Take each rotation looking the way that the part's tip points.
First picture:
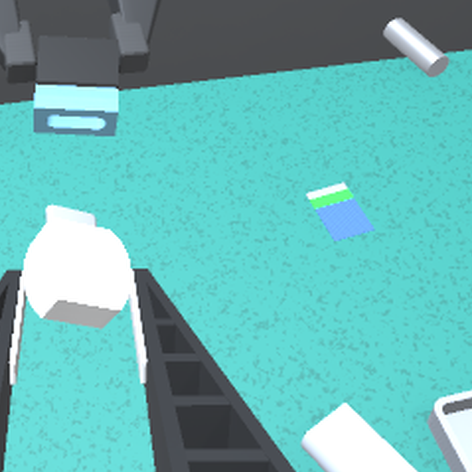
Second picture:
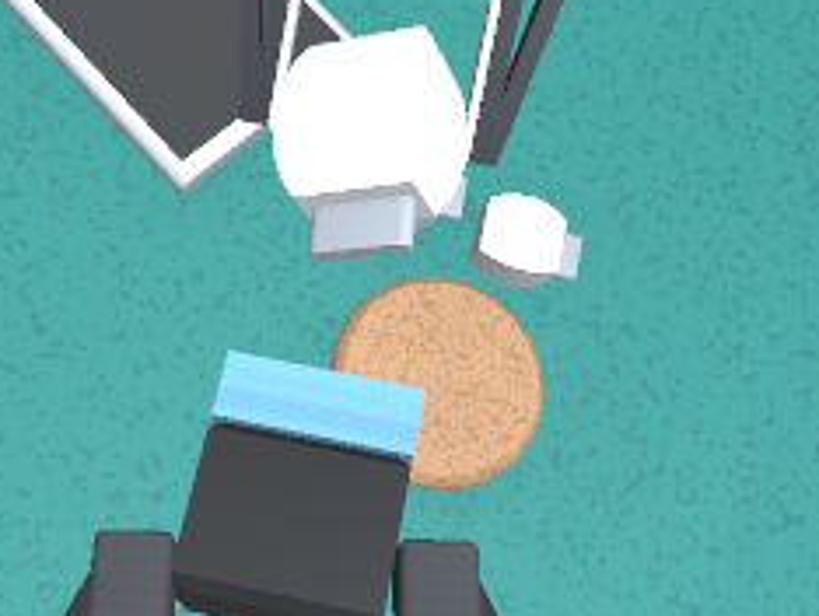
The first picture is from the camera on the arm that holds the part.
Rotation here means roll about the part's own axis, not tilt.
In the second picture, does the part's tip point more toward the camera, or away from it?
Toward
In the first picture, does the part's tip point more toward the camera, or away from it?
Away
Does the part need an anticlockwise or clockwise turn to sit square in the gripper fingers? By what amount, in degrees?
27.0° anticlockwise
